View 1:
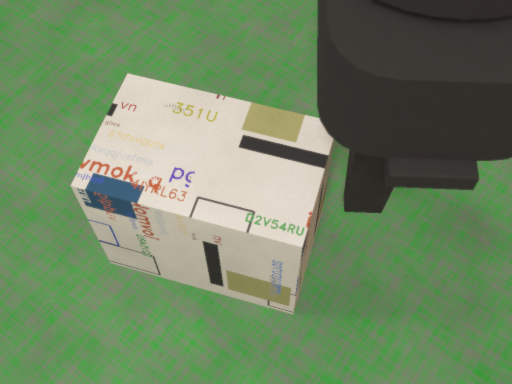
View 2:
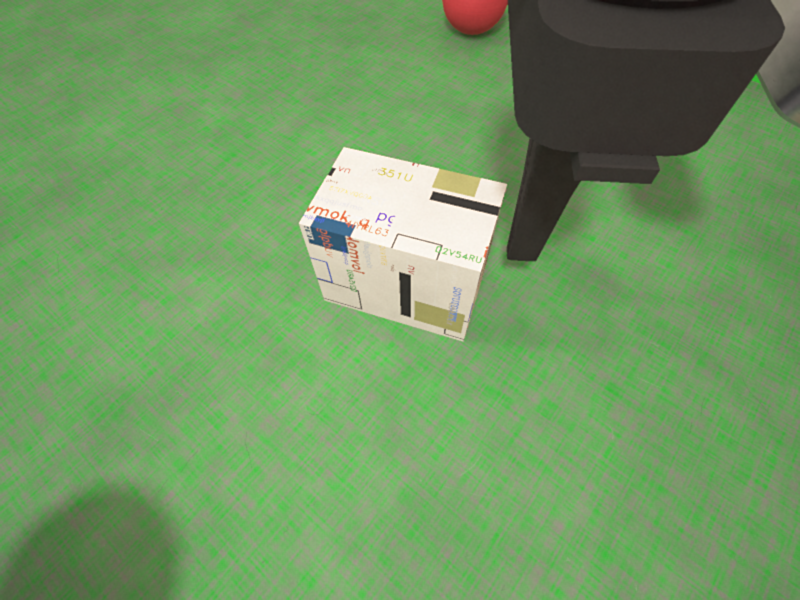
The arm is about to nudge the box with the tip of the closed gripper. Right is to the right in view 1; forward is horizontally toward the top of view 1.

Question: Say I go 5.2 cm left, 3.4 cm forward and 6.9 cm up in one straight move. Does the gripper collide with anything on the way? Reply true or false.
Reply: true
